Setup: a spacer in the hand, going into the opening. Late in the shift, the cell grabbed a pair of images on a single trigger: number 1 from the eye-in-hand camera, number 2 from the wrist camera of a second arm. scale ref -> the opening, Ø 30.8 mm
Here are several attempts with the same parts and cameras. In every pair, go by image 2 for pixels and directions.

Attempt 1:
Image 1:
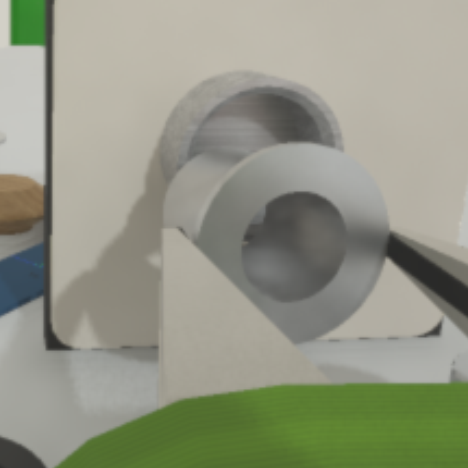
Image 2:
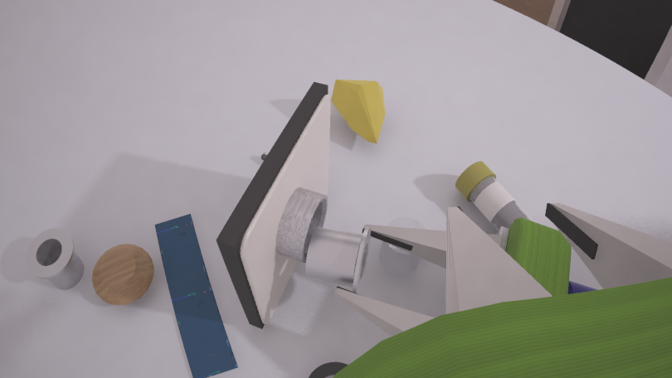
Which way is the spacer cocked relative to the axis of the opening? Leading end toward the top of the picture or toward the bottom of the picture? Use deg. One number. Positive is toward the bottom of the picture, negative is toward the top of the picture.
7
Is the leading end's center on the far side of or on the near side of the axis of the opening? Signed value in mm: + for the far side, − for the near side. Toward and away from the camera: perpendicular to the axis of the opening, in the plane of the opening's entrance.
4.7
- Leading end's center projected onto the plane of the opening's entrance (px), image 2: (309, 251)

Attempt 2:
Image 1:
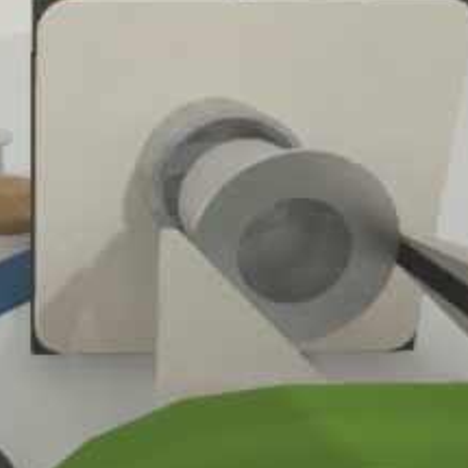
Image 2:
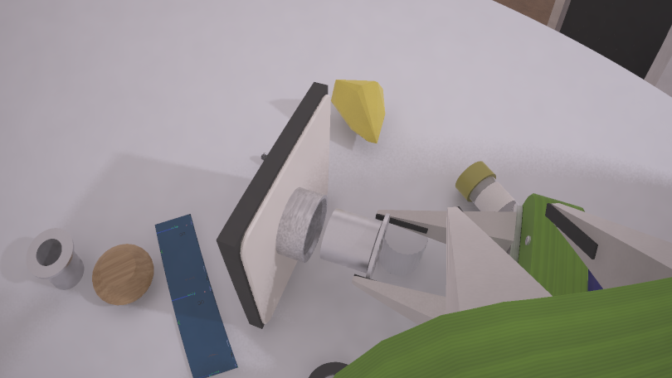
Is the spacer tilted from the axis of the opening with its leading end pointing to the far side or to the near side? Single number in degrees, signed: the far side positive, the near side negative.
0
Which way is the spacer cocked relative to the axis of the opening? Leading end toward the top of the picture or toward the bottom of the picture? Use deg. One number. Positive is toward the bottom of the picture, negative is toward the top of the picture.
0
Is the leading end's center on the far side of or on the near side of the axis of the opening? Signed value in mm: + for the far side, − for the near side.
0.0
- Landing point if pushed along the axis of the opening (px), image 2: (315, 229)

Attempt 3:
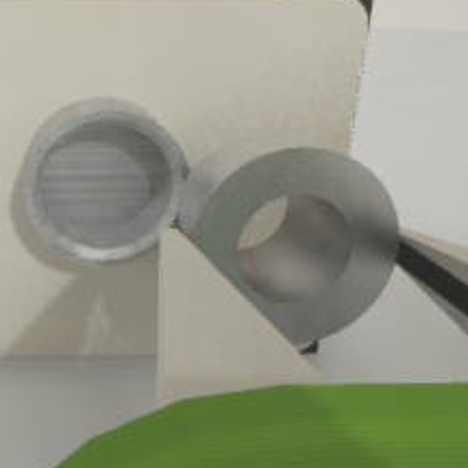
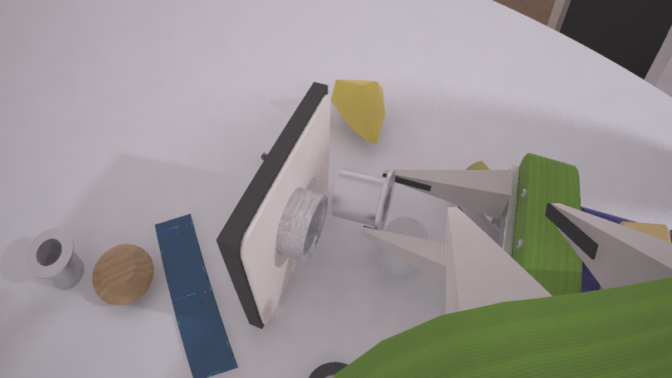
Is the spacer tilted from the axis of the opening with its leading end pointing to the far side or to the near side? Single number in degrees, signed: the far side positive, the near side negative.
4
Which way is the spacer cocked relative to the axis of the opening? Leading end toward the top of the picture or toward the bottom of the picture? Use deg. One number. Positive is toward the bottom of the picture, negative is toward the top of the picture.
3
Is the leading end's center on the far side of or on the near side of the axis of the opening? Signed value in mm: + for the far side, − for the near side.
18.0
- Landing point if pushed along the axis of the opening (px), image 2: (333, 190)

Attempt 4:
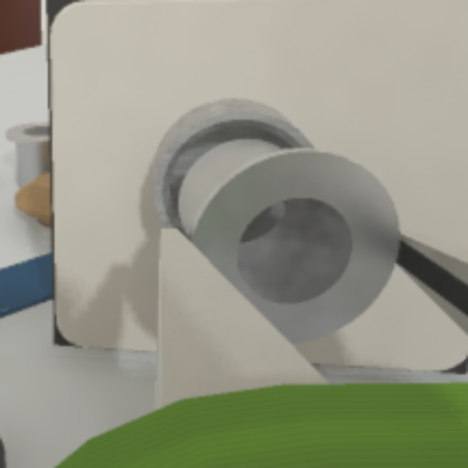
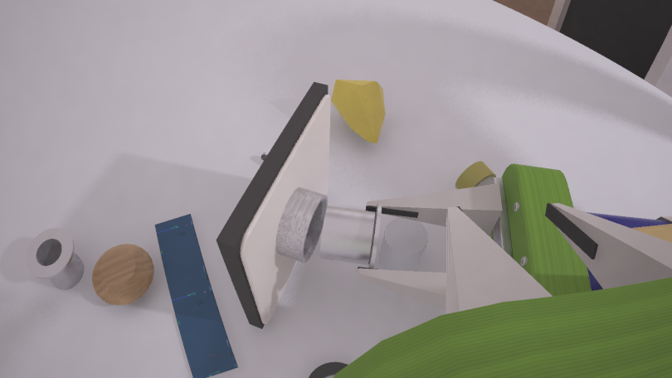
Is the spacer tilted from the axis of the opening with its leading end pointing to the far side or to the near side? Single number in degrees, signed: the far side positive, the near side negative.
-5
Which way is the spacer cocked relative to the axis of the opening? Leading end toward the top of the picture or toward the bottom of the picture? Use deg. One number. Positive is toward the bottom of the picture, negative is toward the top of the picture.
10
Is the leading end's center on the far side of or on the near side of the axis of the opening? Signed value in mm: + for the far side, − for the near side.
0.1
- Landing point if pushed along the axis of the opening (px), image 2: (315, 229)
